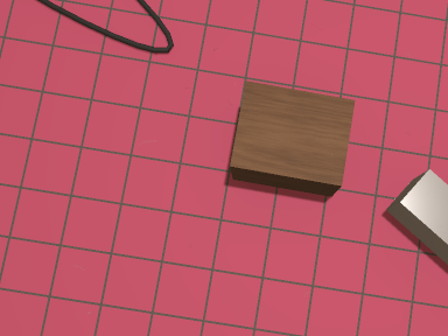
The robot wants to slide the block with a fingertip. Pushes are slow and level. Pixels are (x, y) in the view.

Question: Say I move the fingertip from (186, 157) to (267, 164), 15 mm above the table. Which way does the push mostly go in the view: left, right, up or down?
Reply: right

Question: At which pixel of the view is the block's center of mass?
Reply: (291, 141)

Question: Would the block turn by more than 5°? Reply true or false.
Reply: true
